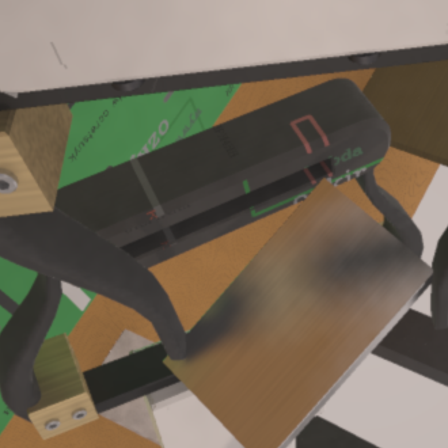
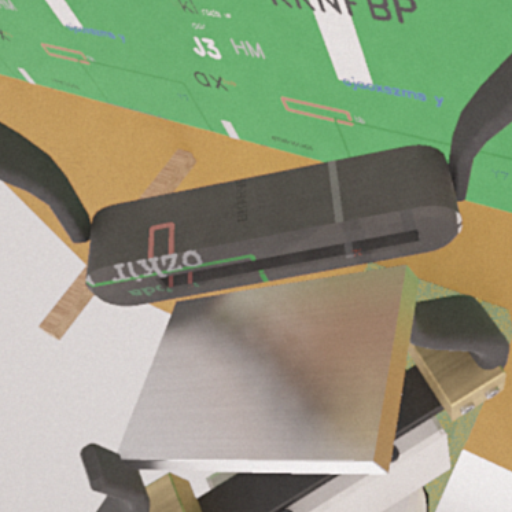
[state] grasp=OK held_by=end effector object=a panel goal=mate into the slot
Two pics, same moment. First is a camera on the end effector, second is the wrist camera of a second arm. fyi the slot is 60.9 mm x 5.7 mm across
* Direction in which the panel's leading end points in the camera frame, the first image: [-0.71, -0.63, 0.30]
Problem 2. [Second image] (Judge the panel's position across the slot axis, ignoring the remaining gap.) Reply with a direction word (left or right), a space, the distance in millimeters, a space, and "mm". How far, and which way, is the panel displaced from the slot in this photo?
left 1 mm
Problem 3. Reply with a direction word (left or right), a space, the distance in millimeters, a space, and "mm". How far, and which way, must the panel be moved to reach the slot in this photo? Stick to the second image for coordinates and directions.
right 1 mm
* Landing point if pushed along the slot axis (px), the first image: (227, 237)
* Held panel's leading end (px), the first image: (246, 271)
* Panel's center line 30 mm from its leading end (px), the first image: (330, 350)
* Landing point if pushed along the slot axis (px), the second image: (282, 240)
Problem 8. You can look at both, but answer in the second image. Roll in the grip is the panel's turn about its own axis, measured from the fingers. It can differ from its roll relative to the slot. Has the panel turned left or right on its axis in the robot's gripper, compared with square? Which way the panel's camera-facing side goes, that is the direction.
Left
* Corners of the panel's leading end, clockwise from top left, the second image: (176, 300), (406, 263), (419, 278), (190, 311)
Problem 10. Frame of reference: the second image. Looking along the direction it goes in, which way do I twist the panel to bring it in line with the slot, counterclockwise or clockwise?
Twist it 22° clockwise.
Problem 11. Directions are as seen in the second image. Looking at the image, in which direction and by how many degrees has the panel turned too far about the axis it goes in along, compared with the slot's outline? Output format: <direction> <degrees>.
counterclockwise 22
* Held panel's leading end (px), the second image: (286, 290)
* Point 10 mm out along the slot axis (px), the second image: (291, 300)
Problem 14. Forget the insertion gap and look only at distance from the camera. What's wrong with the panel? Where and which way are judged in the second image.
Too close to the camera.
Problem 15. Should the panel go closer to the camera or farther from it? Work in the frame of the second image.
Farther
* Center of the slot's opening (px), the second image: (288, 261)
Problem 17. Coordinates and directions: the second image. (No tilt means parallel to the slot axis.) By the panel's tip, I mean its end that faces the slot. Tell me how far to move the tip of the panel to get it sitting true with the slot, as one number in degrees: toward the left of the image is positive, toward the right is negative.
18°
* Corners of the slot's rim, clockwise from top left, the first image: (100, 257), (331, 158), (333, 173), (109, 270)
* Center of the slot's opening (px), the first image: (223, 213)
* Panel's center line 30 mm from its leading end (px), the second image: (246, 428)
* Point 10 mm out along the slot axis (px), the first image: (238, 241)
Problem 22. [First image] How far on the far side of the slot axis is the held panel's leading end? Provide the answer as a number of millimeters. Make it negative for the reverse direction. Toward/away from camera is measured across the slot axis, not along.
9
